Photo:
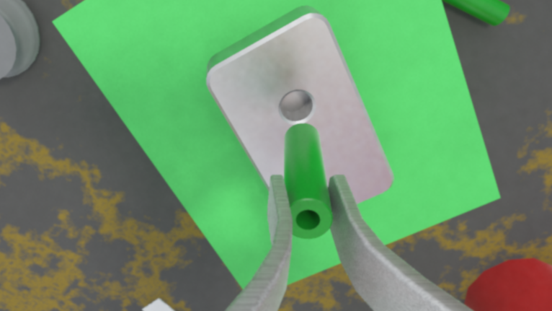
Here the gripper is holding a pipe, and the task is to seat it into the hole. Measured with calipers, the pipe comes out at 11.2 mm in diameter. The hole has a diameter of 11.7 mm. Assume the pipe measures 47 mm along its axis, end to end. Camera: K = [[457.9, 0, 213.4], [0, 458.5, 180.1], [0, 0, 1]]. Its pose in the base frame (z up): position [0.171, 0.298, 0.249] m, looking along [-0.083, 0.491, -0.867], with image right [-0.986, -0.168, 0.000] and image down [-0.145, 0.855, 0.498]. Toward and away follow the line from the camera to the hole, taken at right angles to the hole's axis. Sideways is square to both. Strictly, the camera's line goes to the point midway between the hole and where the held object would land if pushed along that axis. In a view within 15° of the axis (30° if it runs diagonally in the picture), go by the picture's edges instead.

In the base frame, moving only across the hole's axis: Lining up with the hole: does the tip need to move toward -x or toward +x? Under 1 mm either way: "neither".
-x

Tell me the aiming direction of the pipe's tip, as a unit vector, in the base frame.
[-0.14, 0.00, -0.99]

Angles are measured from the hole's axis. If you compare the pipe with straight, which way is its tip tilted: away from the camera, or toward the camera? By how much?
Away from the camera, 4.6 degrees

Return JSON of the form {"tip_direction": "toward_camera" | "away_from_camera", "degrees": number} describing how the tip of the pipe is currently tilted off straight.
{"tip_direction": "away_from_camera", "degrees": 4.6}

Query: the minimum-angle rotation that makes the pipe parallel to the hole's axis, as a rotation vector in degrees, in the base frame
[0, -8, 0]

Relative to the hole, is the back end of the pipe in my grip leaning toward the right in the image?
No
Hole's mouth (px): (297,107)
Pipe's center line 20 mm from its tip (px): (304,167)
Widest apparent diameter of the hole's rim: 33 px
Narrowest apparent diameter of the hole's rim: 29 px
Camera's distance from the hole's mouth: 17.2 cm
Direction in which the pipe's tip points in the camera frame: [0.14, -0.47, 0.87]
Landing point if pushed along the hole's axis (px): (290,110)
